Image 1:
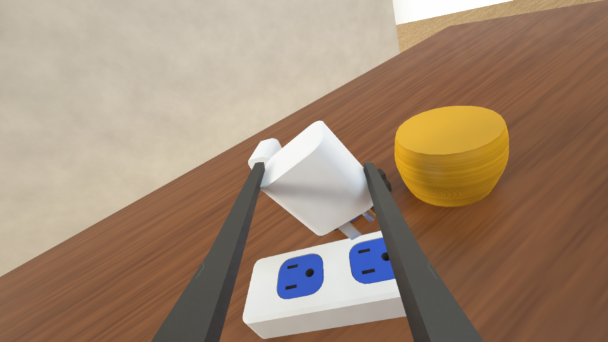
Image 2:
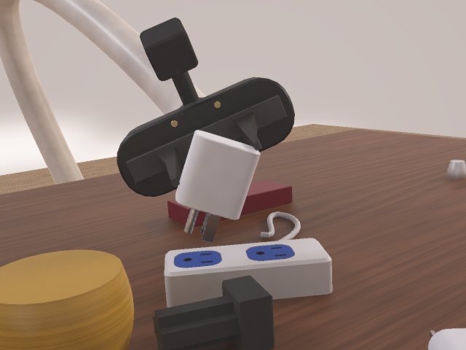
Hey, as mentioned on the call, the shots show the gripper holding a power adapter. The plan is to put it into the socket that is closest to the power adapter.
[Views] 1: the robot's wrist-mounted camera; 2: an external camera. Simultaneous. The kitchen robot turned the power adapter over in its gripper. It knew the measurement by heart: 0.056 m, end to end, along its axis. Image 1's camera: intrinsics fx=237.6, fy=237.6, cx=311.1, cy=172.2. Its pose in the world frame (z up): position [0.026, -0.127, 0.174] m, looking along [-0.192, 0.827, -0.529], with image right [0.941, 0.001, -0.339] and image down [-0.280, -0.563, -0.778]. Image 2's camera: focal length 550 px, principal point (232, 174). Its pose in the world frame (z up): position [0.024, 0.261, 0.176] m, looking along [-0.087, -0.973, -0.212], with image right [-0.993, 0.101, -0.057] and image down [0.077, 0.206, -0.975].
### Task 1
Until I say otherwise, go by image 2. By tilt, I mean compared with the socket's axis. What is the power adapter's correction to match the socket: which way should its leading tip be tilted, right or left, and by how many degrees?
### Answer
Right, 21 degrees

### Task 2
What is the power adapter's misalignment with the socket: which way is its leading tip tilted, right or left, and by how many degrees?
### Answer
Left, 21 degrees

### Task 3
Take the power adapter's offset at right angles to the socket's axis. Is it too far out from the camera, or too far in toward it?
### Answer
Too far in toward the camera, 9.9 mm.

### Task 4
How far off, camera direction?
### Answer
9.9 mm too close to the camera.

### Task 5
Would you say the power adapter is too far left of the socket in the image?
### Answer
No

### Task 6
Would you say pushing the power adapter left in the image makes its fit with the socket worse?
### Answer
No

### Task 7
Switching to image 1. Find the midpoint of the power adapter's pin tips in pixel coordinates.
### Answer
(363, 223)

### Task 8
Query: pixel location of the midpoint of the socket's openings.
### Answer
(375, 258)

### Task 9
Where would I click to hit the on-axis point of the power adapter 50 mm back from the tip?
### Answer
(299, 162)

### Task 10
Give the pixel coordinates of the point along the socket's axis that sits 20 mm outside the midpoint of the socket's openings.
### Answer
(367, 234)

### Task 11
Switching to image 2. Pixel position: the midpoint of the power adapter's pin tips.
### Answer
(197, 235)

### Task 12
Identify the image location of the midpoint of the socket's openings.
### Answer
(197, 258)

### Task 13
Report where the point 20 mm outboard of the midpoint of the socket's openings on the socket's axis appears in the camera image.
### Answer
(195, 226)

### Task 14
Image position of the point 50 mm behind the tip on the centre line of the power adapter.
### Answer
(224, 152)

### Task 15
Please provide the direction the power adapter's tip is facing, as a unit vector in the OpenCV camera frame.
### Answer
[-0.31, 0.94, 0.18]

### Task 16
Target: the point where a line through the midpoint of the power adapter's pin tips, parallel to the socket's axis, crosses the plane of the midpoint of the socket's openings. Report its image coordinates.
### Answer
(199, 264)

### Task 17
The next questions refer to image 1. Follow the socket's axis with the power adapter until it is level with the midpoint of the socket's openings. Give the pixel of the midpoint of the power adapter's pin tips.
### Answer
(370, 244)

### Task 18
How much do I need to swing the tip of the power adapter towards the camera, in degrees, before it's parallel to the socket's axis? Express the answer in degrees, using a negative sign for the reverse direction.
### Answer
-2
